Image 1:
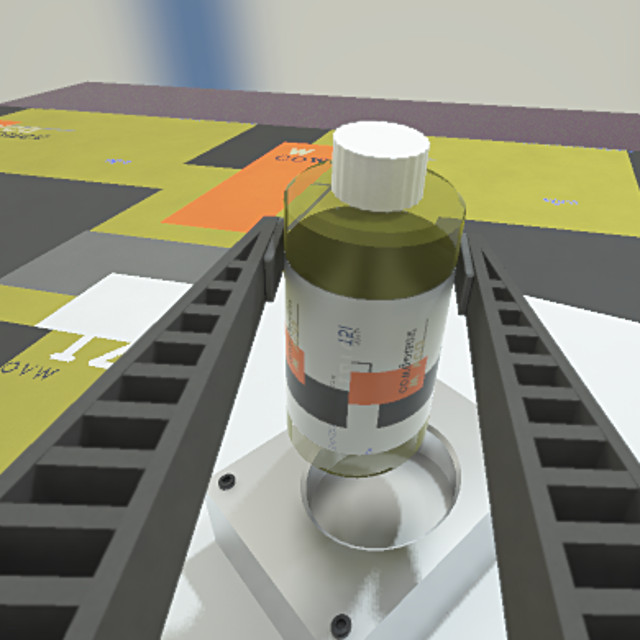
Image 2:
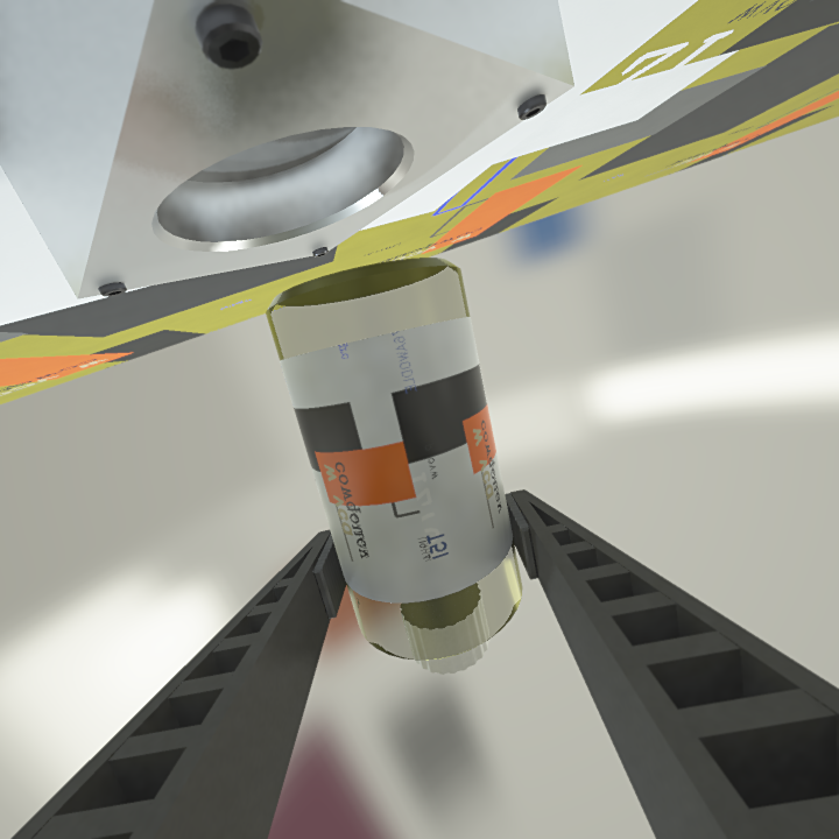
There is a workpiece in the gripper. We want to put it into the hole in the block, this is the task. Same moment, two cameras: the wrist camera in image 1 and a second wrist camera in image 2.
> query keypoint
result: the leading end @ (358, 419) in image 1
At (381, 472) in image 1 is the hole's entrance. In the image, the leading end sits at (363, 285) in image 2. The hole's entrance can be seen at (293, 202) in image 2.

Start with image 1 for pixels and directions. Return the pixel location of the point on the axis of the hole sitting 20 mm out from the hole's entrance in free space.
(379, 423)
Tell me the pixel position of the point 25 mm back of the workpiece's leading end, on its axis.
(363, 356)
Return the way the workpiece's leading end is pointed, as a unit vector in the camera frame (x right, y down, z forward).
[-0.12, 0.85, 0.51]
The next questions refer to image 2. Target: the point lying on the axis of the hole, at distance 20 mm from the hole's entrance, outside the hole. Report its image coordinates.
(335, 309)
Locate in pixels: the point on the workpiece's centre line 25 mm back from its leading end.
(392, 402)
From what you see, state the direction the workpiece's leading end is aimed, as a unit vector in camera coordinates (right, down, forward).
[-0.22, -0.95, -0.20]
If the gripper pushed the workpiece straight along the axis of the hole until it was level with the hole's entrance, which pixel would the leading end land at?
(330, 196)
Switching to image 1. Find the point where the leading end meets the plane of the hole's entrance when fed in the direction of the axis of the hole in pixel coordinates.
(361, 461)
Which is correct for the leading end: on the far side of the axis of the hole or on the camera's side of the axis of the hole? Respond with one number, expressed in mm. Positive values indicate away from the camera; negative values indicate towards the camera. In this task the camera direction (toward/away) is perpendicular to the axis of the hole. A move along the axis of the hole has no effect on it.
+5
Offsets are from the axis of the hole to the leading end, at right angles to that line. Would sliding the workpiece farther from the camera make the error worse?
Yes
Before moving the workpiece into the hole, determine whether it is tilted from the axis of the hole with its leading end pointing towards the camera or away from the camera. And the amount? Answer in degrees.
5° away
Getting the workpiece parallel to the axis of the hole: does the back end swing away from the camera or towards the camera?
away
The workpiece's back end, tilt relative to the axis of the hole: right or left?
right
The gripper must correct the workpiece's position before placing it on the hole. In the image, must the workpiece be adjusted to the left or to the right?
To the right
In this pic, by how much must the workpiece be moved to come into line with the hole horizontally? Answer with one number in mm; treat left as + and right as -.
-6 mm
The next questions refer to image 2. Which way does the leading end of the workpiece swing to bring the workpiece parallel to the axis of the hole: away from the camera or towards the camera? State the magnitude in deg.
4° towards
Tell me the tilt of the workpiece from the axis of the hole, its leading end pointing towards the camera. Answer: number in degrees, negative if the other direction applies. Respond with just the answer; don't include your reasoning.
-4
